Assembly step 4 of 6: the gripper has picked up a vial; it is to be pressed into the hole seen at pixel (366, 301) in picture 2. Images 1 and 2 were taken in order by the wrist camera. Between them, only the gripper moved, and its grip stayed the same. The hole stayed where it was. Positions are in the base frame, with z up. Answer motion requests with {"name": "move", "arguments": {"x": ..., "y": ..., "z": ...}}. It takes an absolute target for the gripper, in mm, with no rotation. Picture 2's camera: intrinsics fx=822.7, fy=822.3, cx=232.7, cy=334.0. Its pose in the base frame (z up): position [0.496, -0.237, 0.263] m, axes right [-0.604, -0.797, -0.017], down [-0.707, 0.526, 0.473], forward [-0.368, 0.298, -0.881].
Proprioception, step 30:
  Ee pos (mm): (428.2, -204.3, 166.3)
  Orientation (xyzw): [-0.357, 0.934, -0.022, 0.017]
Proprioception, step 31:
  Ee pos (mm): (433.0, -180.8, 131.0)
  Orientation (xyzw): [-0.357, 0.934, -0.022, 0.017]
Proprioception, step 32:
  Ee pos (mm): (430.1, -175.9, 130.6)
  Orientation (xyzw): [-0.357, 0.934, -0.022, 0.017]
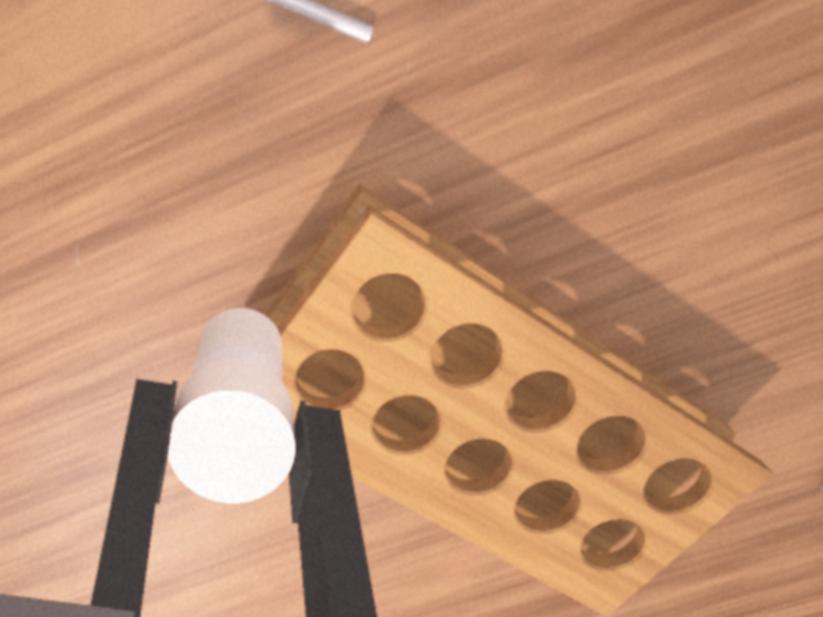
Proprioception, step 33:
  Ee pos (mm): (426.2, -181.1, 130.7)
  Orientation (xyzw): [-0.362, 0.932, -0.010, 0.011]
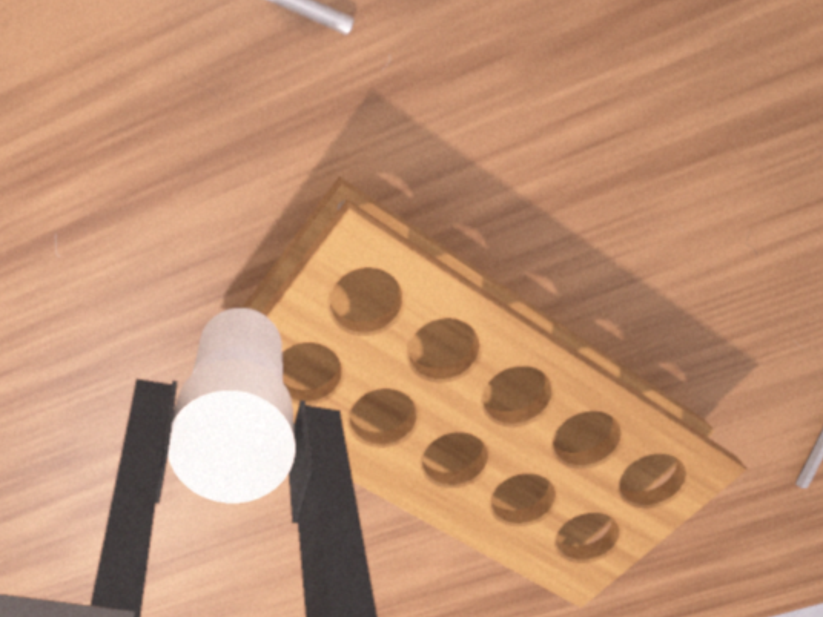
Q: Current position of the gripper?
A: (426.2, -181.1, 130.7)

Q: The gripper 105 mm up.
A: {"name": "move", "arguments": {"x": 426.2, "y": -181.1, "z": 235.7}}

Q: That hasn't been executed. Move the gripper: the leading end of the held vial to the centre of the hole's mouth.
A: {"name": "move", "arguments": {"x": 396.2, "y": -203.7, "z": 85.7}}

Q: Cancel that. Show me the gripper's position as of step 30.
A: (428.2, -204.3, 166.3)
